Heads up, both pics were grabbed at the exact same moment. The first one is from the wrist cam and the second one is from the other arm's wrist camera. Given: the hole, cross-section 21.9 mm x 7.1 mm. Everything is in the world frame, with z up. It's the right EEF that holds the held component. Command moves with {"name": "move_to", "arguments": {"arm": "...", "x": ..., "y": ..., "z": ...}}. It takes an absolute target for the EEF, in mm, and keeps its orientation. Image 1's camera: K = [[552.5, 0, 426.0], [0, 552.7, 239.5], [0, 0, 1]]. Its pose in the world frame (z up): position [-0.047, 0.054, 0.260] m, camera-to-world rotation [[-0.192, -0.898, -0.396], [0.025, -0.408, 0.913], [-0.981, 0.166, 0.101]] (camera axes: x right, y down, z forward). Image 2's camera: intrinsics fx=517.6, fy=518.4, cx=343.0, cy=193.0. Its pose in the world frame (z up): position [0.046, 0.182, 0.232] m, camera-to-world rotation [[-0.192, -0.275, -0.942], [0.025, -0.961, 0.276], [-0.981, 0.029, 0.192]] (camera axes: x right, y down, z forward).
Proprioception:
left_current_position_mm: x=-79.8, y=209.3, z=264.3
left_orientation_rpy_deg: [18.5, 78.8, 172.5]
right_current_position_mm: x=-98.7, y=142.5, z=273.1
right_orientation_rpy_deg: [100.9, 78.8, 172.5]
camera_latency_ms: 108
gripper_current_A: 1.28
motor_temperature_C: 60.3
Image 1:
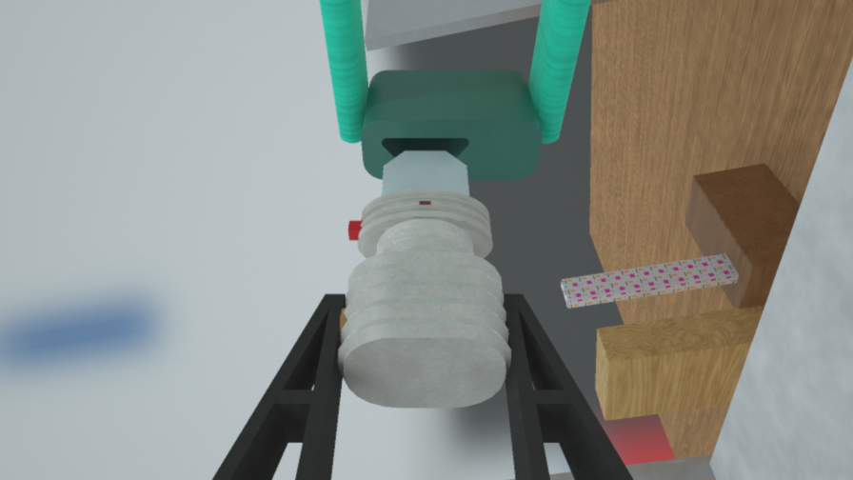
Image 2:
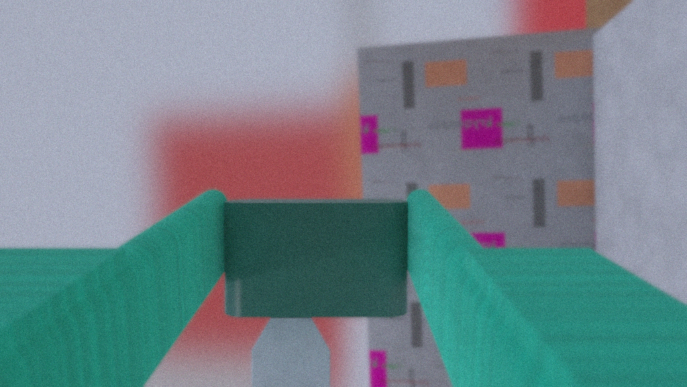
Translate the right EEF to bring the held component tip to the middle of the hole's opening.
{"name": "move_to", "arguments": {"arm": "right", "x": -98.0, "y": 144.5, "z": 273.0}}
